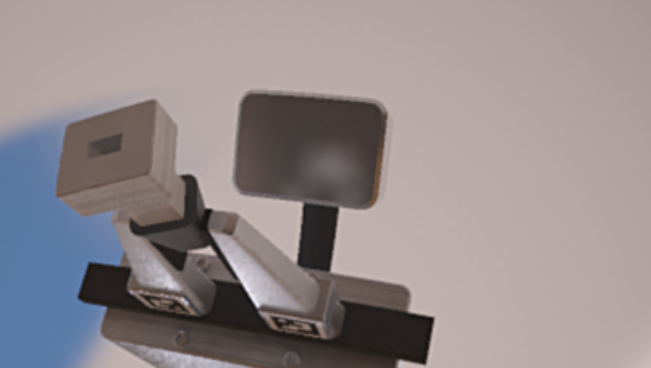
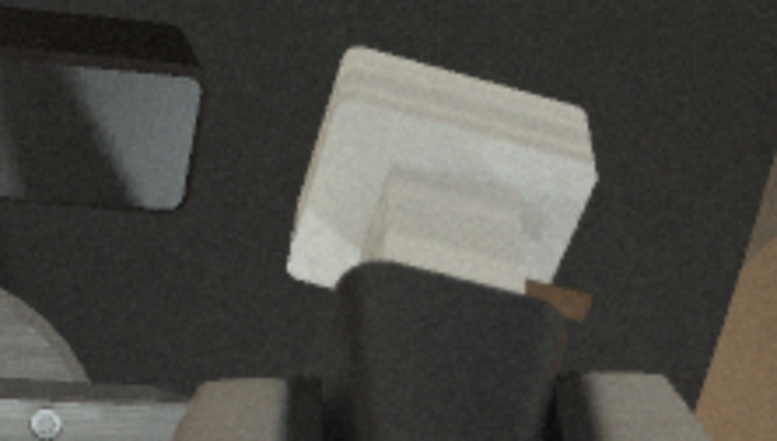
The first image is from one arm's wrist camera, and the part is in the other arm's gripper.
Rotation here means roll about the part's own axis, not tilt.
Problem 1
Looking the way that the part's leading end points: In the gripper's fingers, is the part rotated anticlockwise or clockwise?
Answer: clockwise
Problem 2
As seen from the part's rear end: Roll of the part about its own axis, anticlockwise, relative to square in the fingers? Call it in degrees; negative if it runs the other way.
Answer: -15
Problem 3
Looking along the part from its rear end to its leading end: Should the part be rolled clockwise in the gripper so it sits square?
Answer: no
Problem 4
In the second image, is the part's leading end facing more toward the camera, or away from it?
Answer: away
